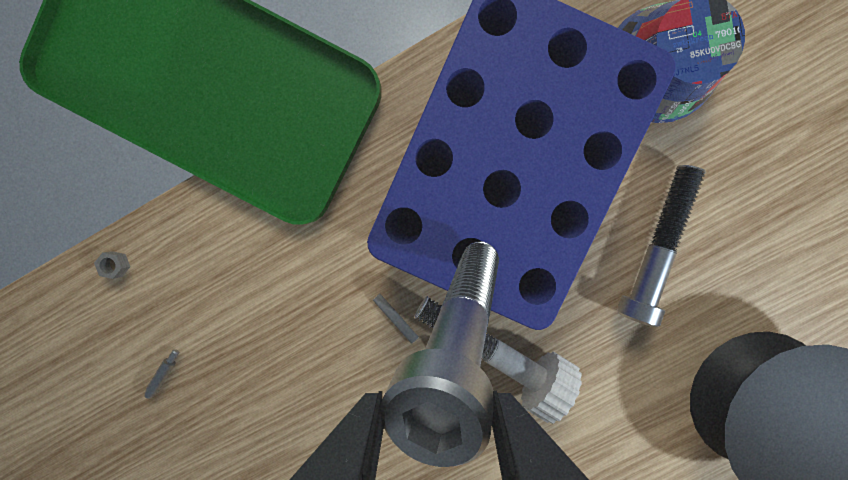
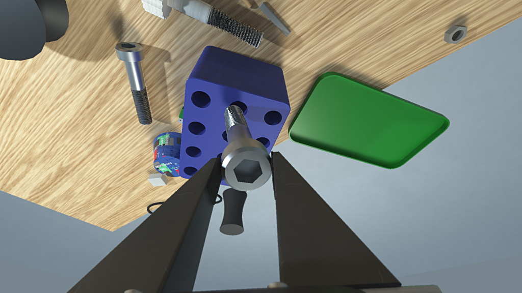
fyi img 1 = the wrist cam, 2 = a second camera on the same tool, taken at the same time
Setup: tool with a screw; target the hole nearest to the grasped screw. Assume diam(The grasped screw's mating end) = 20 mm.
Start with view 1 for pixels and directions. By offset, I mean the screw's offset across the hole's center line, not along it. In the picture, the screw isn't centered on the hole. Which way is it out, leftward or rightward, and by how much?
Rightward, 4.8 mm

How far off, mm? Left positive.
-4.8 mm

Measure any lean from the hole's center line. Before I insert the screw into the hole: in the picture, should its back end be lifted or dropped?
Lifted

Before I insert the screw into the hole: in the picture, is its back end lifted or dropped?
Dropped

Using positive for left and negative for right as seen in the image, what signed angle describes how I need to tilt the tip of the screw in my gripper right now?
12°

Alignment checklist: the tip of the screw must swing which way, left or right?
left

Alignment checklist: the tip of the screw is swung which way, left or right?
right
